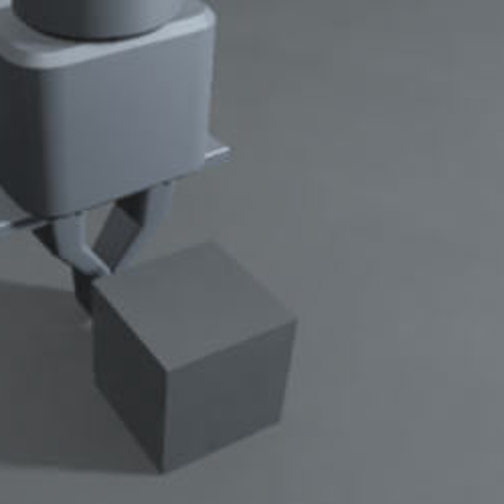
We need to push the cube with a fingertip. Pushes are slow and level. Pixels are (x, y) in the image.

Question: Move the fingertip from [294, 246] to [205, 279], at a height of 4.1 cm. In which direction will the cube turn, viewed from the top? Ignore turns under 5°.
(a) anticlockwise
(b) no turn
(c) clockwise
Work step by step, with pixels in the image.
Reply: In the image, it goes mostly left.
The center of mass is at [188, 353]. Projected to the push's height, it's at [191, 310].
The push's line passes above the center of mass.
Pushing left, above the center of mass, turns it counterclockwise.
Answer: a
